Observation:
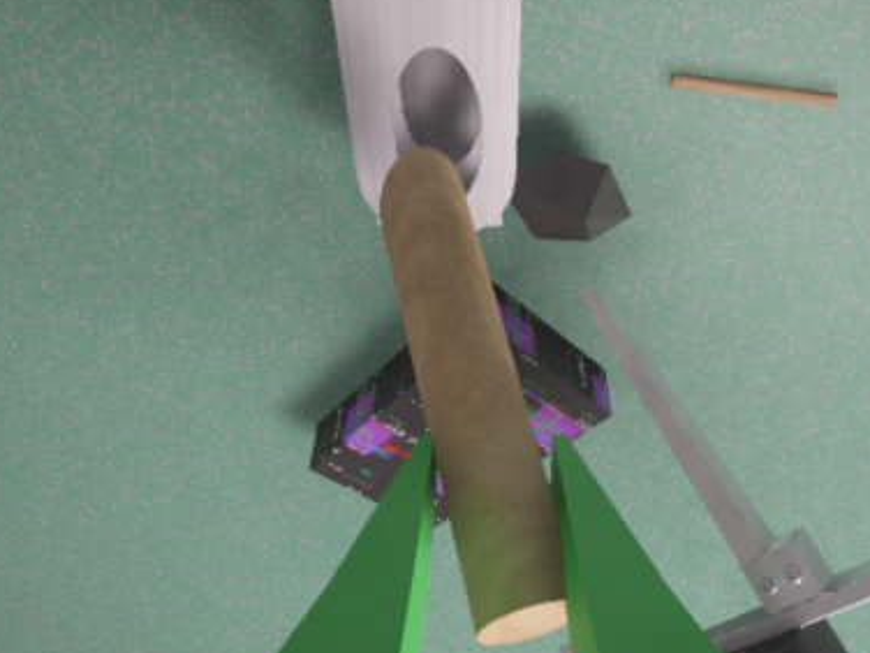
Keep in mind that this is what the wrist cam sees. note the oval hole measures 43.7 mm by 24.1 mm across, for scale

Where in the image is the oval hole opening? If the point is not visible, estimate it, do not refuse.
(438, 135)
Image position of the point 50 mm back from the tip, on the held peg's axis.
(469, 394)
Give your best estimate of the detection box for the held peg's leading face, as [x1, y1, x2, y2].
[379, 147, 464, 265]
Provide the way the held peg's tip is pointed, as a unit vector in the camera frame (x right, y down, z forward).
[-0.23, -0.91, 0.35]
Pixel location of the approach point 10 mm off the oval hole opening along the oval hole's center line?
(436, 154)
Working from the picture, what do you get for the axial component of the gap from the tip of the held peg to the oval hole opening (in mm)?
33 mm
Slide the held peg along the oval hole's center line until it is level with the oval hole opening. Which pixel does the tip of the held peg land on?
(429, 142)
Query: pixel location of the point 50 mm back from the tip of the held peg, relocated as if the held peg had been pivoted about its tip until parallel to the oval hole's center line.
(408, 355)
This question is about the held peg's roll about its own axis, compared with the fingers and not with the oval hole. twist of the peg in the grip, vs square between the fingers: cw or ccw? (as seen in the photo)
cw
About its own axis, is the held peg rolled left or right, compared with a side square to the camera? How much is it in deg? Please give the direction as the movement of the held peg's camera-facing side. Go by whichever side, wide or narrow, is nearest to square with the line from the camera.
right, 7°
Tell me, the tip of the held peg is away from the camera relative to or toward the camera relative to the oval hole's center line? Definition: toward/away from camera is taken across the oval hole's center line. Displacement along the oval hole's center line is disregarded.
away
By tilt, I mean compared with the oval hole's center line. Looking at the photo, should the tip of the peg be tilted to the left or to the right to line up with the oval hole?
To the right.
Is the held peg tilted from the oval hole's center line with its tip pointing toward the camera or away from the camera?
toward
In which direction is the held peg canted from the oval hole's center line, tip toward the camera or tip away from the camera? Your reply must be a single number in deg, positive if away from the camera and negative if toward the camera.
-15
